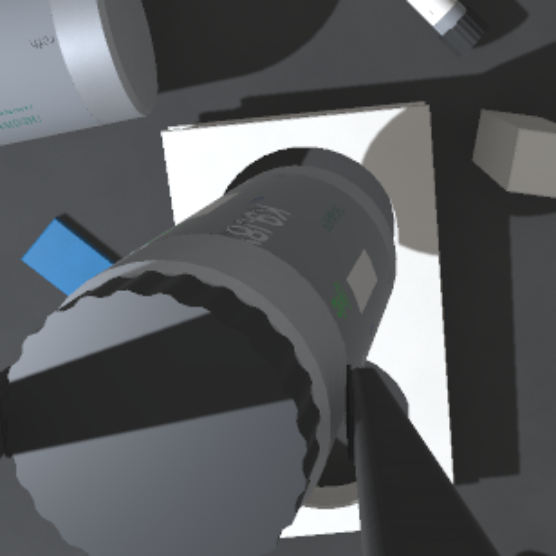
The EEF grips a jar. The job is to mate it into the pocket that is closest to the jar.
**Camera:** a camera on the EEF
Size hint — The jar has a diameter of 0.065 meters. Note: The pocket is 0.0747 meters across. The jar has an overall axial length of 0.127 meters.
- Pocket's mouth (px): (305, 239)
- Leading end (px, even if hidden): (303, 258)
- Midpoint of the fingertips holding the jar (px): (193, 388)
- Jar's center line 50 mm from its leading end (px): (262, 307)
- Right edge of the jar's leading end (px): (391, 263)
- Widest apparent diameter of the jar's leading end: 177 px
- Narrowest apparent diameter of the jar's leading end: 165 px
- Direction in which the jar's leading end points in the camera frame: [0.20, -0.24, 0.95]
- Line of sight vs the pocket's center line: 15 degrees
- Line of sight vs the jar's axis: 21 degrees

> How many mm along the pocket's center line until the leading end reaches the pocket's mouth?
Can't tell exactly from this far: roughly 40 to 73 mm. A closer look would settle it.
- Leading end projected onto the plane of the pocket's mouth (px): (305, 225)

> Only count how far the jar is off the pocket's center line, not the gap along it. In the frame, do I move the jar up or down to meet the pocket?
down

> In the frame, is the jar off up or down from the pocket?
up

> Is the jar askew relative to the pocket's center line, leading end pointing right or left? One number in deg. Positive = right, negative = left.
12

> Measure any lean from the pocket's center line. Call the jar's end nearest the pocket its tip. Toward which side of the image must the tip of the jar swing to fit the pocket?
Left
